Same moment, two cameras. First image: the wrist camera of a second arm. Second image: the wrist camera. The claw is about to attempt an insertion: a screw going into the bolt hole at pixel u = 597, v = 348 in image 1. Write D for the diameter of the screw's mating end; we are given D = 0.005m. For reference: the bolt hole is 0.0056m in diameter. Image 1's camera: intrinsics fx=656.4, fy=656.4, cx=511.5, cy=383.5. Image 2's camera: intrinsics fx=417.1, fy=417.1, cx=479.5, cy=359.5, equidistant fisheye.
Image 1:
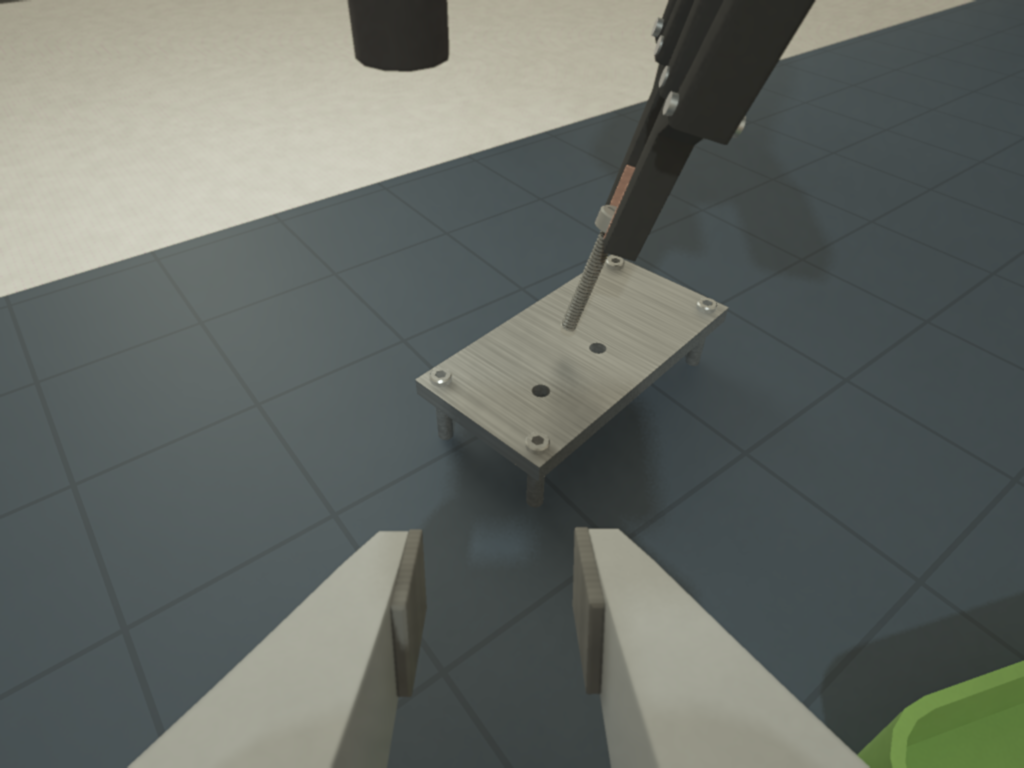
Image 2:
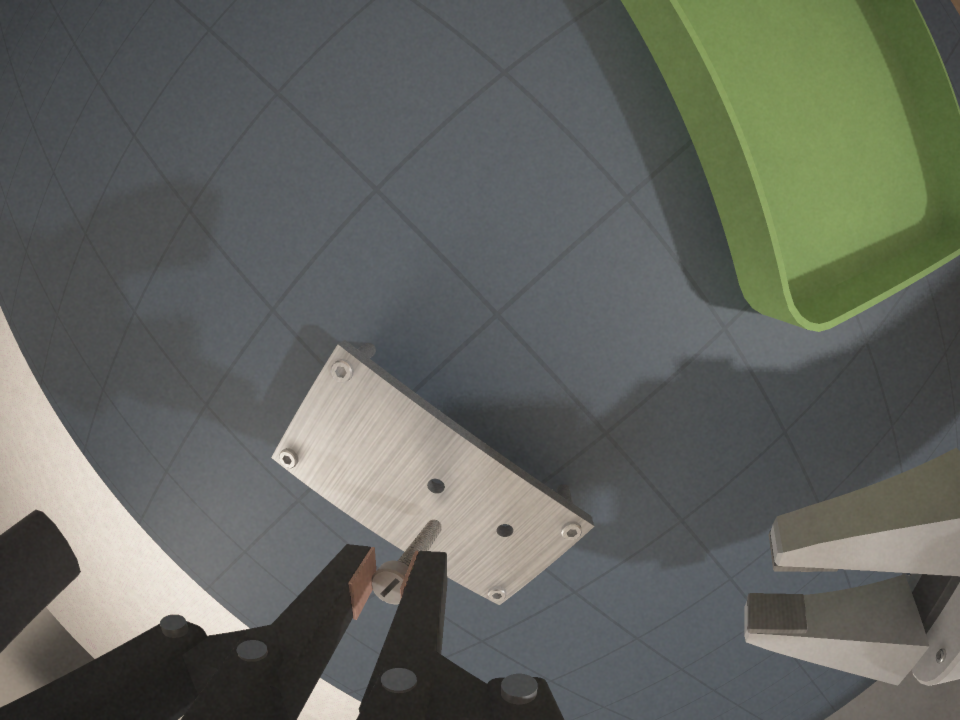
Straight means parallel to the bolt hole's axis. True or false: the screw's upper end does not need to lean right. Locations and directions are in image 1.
true
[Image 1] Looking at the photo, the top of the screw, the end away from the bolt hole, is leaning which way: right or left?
right
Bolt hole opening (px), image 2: (436, 486)
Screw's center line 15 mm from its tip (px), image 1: (585, 287)
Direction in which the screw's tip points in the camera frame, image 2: [0.15, 0.02, 0.99]
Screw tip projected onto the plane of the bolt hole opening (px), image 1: (566, 346)
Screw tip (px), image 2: (434, 526)
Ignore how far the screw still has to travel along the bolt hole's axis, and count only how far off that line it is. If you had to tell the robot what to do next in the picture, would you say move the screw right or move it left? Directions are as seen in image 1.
I'd say move it right.
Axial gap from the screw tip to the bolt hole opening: 7.8 mm
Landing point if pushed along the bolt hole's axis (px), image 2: (438, 511)
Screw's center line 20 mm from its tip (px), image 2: (415, 552)
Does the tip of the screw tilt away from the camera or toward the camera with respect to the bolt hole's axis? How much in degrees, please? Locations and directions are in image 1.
6 degrees toward
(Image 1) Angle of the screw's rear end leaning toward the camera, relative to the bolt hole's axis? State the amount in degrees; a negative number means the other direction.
-6
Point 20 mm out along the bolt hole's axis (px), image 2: (424, 524)
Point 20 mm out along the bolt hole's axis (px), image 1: (604, 296)
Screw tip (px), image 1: (567, 327)
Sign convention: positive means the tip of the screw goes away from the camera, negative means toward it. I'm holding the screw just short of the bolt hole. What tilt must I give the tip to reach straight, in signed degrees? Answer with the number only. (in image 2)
-14
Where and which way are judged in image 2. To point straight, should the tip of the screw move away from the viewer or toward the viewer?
toward
